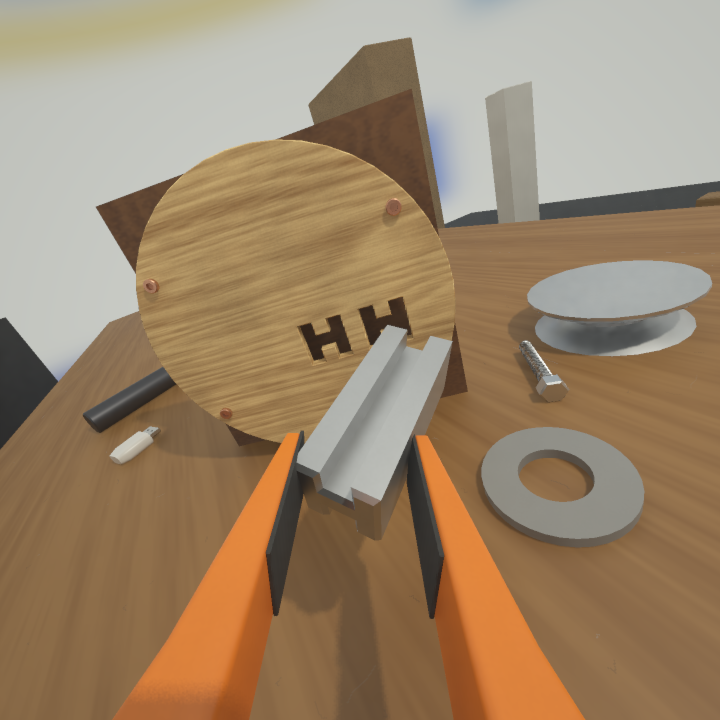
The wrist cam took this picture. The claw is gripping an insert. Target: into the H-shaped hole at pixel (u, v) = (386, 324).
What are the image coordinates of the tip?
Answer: (417, 355)
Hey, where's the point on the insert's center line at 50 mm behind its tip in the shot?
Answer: (350, 480)
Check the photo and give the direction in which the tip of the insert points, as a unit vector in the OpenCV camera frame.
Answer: [0.44, -0.63, 0.64]
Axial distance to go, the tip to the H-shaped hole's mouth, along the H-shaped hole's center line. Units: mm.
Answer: 50 mm
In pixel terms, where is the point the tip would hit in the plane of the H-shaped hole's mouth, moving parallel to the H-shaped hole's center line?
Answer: (402, 308)
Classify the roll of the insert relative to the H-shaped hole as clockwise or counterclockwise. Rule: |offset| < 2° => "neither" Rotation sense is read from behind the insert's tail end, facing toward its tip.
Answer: Clockwise
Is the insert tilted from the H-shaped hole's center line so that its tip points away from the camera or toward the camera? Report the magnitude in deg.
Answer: Toward, 9°
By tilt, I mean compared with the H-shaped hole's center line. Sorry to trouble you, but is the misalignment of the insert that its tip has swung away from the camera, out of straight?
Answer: No
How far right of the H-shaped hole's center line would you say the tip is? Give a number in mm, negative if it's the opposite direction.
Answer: 9
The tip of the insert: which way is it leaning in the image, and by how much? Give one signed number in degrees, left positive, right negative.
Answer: -29°
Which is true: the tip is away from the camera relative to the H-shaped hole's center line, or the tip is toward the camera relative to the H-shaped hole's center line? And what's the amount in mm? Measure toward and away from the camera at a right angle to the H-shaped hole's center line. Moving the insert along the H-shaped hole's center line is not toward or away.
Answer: Toward, 6 mm
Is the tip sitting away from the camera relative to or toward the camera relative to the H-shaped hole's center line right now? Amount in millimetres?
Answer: Toward, 6 mm
